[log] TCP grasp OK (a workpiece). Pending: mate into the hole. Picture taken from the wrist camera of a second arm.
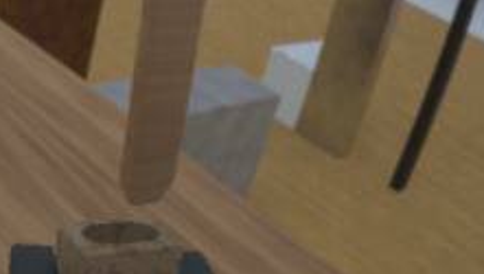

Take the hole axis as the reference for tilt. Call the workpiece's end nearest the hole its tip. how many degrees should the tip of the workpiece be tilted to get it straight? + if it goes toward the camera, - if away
+15°

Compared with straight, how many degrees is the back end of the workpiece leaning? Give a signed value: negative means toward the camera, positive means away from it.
-15°

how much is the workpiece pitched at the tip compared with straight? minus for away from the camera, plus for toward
-15°

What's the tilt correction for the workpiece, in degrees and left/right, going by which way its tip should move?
2° right

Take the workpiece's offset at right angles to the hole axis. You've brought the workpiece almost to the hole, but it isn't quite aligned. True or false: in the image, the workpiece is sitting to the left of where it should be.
False

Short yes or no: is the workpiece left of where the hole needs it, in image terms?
No

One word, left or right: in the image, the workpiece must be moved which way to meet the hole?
left

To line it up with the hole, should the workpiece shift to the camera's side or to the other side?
the camera's side

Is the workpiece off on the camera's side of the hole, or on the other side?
the other side

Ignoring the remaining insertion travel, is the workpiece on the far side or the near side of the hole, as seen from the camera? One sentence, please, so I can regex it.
It is on the far side.
